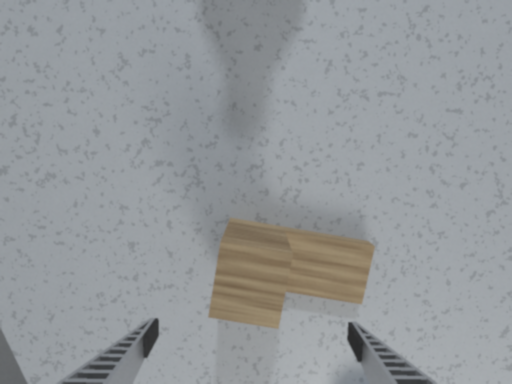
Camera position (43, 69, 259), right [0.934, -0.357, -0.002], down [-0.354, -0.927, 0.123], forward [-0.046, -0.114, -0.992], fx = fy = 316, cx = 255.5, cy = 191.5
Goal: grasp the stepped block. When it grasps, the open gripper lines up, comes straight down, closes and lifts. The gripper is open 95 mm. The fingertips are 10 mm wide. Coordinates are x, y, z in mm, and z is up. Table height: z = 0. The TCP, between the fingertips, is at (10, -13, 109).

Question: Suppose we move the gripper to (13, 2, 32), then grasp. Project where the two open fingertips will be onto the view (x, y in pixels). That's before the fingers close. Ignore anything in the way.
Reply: (186, 251) and (314, 254)

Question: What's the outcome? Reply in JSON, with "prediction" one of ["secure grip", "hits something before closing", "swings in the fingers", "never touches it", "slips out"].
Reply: {"prediction": "secure grip"}

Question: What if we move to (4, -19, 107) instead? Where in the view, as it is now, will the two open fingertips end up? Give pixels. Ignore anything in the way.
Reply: (154, 338) and (338, 342)

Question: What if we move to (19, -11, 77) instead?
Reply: (188, 290) and (345, 293)

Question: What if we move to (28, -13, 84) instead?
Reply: (201, 292) and (364, 295)

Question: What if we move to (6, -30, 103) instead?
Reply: (169, 351) and (348, 354)

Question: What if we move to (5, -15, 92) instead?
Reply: (162, 317) and (332, 320)

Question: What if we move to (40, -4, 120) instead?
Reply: (204, 301) and (408, 305)

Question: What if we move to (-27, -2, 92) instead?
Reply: (100, 315) and (270, 318)
